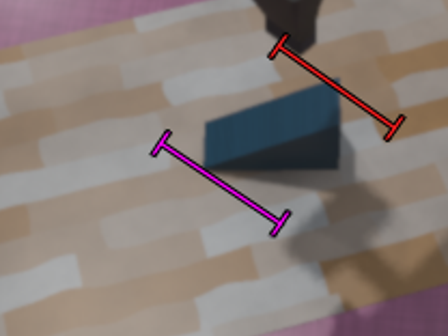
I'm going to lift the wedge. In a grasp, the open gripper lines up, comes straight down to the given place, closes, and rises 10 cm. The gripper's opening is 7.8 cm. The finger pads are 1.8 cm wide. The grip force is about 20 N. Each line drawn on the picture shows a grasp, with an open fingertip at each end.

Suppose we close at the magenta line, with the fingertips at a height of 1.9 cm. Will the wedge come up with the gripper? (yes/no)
no
